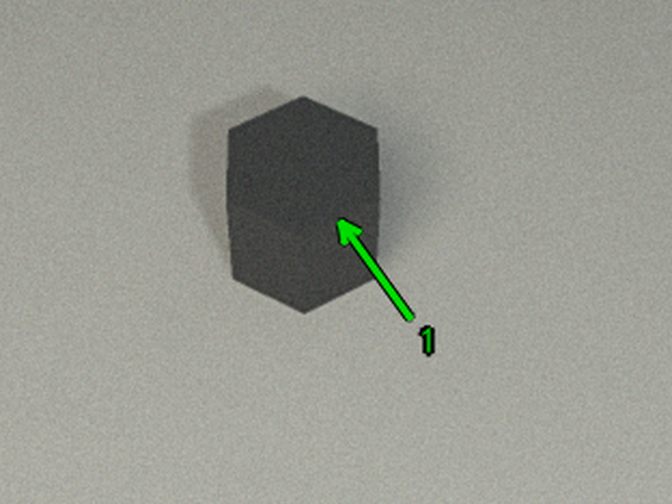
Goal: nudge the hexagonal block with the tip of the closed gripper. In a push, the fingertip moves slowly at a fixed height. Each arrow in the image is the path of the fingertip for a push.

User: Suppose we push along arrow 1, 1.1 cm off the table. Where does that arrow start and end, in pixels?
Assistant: From (409, 317) to (341, 223)

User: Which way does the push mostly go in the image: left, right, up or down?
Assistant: up

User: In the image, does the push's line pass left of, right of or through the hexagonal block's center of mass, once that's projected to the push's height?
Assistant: Right of it

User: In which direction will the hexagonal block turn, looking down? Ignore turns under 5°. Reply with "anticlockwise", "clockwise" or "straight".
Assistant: anticlockwise
